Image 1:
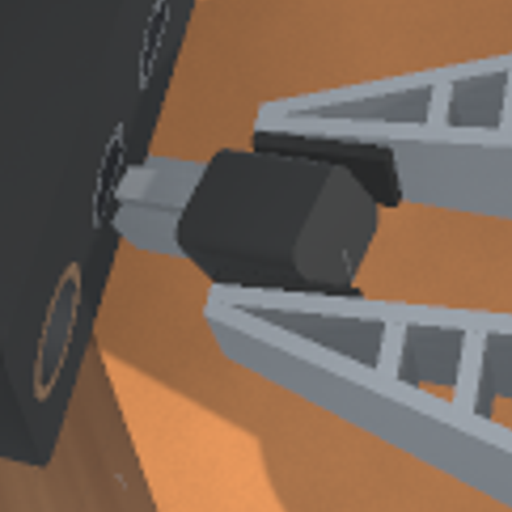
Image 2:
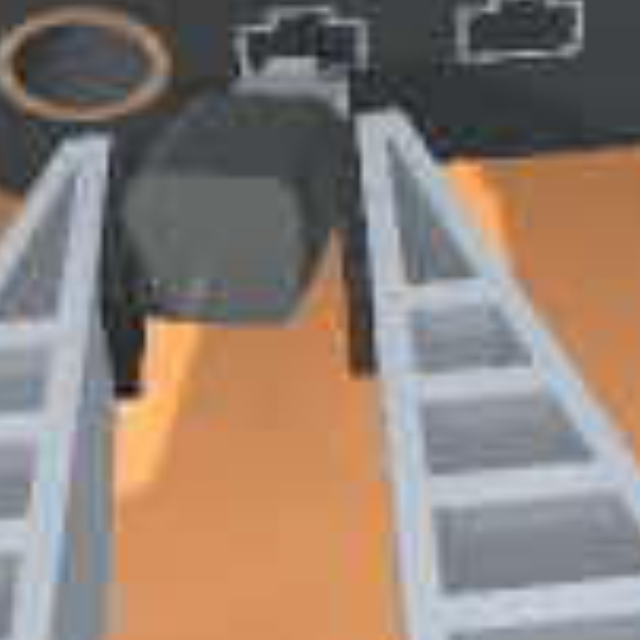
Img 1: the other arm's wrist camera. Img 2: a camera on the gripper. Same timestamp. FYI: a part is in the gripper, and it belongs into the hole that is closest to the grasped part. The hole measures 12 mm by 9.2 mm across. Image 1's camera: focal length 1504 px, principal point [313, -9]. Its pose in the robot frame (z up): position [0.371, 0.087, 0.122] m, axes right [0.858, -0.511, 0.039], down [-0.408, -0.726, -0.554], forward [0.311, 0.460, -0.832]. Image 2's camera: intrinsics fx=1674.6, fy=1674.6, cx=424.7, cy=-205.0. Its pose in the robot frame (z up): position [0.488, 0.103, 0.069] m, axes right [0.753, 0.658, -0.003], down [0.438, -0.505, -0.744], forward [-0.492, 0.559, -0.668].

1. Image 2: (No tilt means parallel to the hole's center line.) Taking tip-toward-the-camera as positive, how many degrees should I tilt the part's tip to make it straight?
32.6 degrees
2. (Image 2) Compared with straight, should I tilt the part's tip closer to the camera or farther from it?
Closer to the camera.
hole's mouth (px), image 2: [303, 48]
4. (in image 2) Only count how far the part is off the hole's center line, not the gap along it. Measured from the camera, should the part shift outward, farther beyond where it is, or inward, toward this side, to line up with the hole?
Inward
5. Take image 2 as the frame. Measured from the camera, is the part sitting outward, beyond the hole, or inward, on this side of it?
Outward
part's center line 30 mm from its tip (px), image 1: [304, 229]
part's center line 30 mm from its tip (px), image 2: [228, 223]
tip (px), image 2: [295, 105]
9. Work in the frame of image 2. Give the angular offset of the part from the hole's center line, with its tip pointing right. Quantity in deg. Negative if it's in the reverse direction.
12.5
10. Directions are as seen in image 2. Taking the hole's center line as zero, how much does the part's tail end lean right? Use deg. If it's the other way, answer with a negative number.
-12.5
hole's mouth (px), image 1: [108, 176]
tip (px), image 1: [141, 201]
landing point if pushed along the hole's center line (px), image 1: [107, 194]
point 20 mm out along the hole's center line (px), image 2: [312, 206]
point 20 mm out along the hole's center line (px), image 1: [245, 206]
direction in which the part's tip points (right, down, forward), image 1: [-0.78, -0.04, 0.63]
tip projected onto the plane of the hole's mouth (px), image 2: [293, 69]
